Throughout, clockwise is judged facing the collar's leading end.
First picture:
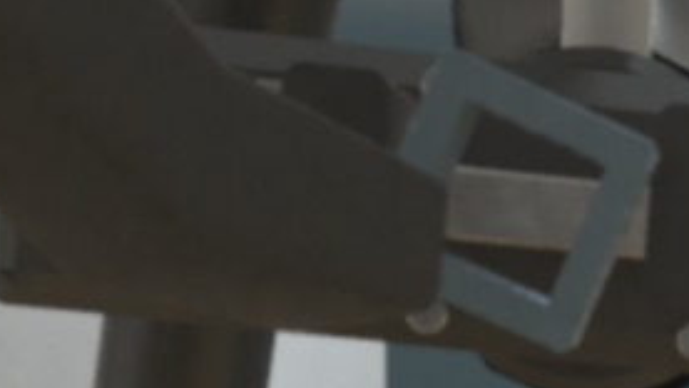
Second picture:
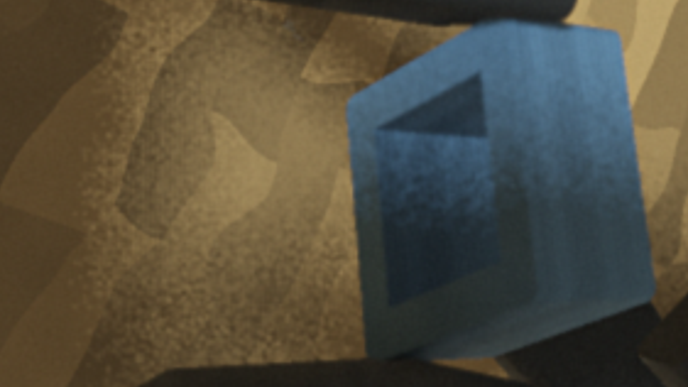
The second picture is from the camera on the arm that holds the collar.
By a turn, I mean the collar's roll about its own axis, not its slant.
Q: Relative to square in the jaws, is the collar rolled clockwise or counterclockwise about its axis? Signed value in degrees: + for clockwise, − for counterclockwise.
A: +19

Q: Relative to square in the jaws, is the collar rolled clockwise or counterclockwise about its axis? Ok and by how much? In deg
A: Clockwise, 19°
